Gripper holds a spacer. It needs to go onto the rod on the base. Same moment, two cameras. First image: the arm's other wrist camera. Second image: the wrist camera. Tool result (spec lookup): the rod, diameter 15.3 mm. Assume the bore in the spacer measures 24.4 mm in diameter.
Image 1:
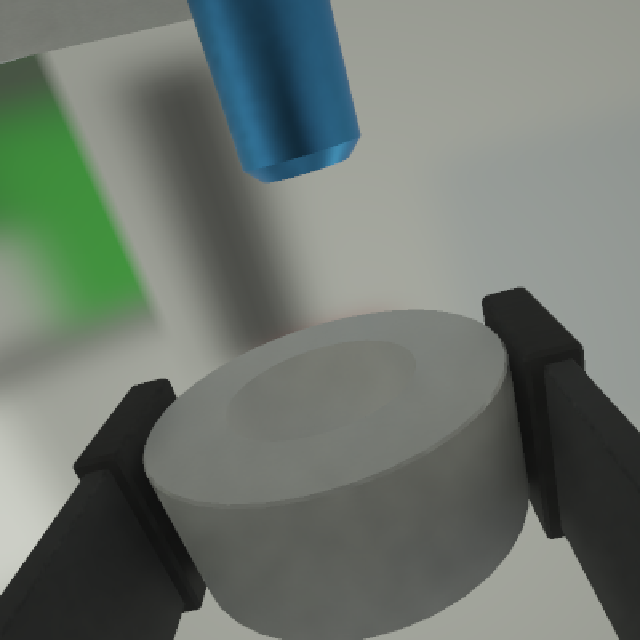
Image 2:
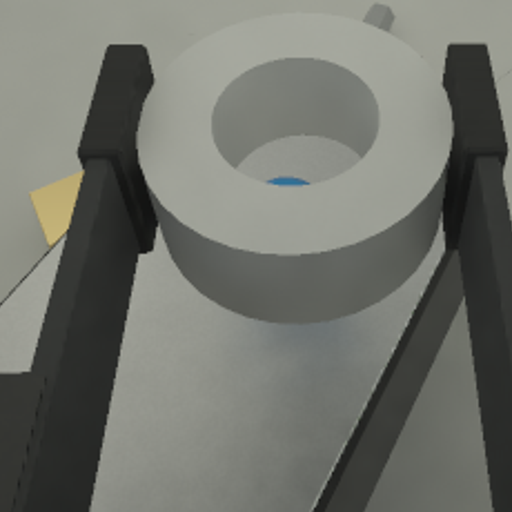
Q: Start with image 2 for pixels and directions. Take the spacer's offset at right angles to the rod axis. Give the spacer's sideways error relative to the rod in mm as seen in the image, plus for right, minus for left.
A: +3.2 mm
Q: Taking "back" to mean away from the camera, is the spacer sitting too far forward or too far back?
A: too far forward
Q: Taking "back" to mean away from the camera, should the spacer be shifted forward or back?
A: back
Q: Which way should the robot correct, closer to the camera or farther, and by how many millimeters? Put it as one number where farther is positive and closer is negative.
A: +14.4 mm
